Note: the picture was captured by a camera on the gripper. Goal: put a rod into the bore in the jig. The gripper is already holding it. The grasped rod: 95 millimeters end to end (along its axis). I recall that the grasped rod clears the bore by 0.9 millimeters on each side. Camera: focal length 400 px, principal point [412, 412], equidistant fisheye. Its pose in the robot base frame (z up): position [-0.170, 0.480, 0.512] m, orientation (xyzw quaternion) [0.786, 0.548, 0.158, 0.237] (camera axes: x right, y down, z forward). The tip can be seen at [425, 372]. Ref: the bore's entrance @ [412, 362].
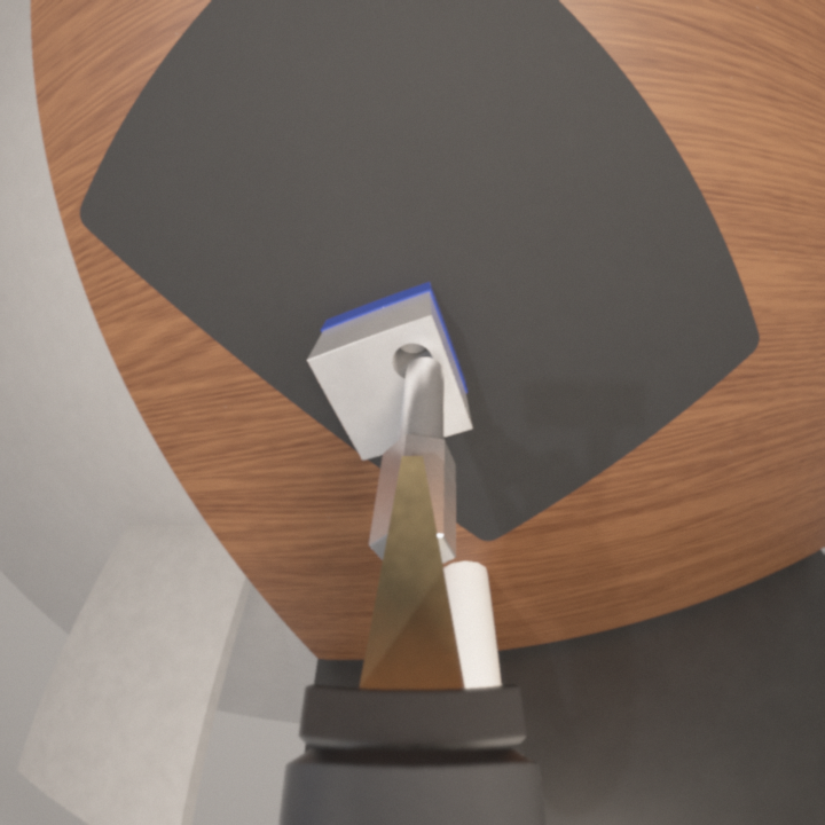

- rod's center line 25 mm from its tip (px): [423, 405]
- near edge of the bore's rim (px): [412, 343]
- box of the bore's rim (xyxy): [392, 343, 433, 380]
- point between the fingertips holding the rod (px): [412, 500]
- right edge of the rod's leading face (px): [442, 372]
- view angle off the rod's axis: 35°
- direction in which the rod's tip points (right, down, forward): [0.06, -0.65, 0.76]
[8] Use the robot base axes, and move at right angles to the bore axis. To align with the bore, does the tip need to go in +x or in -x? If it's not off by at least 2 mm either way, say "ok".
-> -x
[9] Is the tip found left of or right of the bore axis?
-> right
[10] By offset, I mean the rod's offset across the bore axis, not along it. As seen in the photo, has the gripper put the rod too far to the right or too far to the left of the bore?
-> It has put it too far to the right.
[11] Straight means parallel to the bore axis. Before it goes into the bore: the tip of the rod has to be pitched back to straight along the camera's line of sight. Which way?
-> Away from the lens
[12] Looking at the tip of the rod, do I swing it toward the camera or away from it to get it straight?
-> Away
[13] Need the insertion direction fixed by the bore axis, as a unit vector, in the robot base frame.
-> [0.00, 0.00, -1.00]
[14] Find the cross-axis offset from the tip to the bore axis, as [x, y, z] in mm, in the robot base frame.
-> [-5.7, -4.3, 0.0]
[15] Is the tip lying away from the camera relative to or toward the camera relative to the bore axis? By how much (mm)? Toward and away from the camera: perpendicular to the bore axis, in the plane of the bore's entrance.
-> 3.9 mm away
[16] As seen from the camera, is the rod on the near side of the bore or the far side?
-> far
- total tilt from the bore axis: 8°
